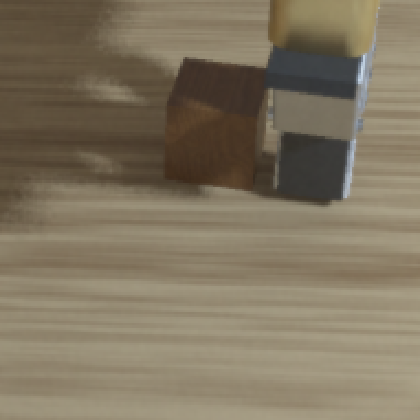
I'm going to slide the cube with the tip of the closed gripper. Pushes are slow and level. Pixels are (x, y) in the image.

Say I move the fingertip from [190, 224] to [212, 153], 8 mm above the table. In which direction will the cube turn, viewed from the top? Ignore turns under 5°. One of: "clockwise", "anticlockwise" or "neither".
neither

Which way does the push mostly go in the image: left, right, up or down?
up
